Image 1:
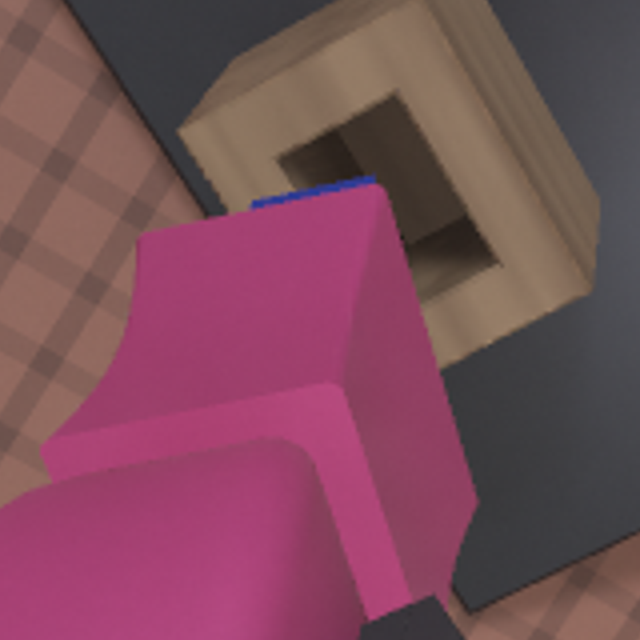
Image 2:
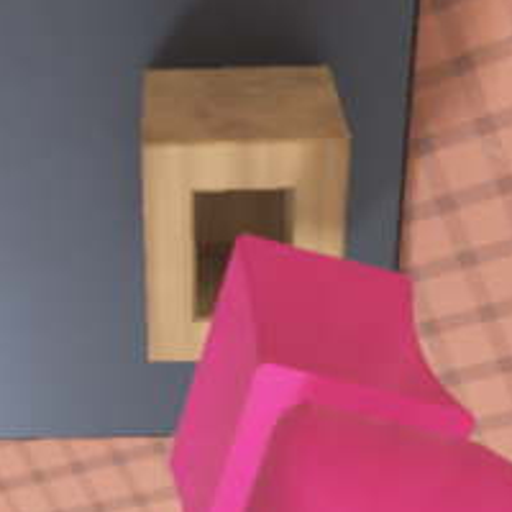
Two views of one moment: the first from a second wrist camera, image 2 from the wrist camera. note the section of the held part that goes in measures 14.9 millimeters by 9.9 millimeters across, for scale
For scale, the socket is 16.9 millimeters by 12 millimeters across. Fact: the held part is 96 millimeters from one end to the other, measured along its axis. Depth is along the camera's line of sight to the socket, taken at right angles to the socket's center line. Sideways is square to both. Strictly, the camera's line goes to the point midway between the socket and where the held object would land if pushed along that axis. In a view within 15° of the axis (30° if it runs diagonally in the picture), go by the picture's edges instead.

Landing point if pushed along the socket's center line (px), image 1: (358, 220)
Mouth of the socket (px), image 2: (244, 256)
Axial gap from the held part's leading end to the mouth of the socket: 9 mm
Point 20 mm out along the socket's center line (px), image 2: (253, 335)
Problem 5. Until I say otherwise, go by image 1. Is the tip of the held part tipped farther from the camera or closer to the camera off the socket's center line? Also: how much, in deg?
Closer, 4°
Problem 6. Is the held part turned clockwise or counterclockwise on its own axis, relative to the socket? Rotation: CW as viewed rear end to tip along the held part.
Clockwise
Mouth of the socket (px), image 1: (387, 214)
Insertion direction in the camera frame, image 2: [0.01, -0.57, 0.82]
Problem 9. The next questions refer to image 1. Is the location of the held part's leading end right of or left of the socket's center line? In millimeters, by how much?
Left, 2 mm
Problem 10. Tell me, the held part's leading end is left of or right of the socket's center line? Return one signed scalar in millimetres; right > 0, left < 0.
-2
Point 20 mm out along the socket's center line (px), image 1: (356, 293)
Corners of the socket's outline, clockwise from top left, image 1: (275, 162), (395, 95), (497, 265), (380, 327)
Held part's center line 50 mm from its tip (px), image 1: (265, 579)
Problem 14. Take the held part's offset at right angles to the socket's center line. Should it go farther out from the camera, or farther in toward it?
Farther in toward the camera, 2 mm.
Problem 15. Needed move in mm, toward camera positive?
2 mm
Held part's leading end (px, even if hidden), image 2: (269, 294)
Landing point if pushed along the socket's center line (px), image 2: (265, 261)
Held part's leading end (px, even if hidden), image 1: (344, 253)
